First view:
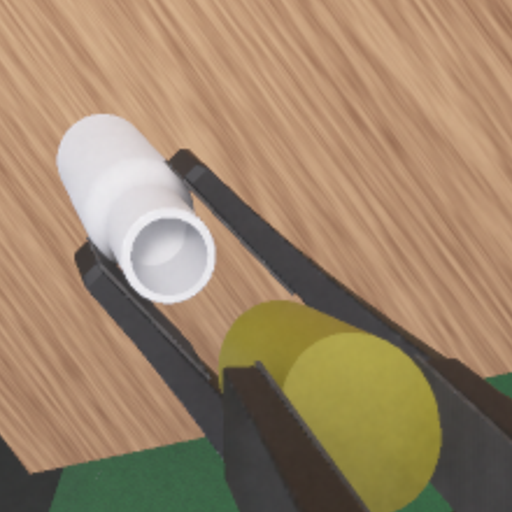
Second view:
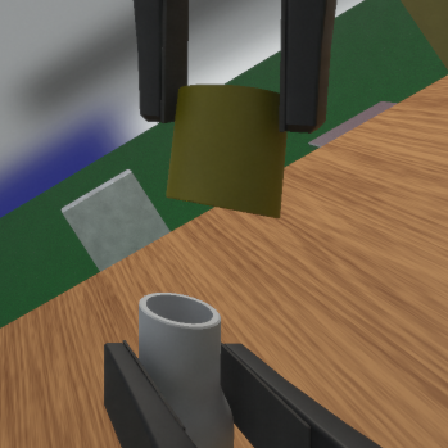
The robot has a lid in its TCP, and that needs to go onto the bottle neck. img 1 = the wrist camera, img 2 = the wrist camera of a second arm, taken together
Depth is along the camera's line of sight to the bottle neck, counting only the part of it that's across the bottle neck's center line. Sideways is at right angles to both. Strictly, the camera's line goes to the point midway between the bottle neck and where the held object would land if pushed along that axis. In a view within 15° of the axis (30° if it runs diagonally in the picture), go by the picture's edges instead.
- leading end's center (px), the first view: [285, 373]
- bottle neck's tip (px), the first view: [169, 256]
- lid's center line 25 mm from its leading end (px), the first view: [353, 418]
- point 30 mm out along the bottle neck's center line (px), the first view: [215, 324]
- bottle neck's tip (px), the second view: [178, 308]
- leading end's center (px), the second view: [220, 207]
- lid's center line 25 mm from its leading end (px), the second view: [230, 103]
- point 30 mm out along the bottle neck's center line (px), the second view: [180, 194]
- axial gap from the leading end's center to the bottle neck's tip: 30.5 mm
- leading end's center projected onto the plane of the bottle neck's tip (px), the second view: [218, 337]
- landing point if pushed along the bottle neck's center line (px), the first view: [226, 296]

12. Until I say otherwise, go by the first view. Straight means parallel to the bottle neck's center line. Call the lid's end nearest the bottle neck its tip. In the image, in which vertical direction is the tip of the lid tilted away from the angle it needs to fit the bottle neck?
Down

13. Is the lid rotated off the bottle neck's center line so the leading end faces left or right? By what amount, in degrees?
left, 1 deg

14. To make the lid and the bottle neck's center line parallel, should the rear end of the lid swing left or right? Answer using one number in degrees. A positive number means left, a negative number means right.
1

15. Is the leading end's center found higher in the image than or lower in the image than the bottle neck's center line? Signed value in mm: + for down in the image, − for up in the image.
8.4

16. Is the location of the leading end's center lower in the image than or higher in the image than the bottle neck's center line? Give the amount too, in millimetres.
lower, 8.4 mm
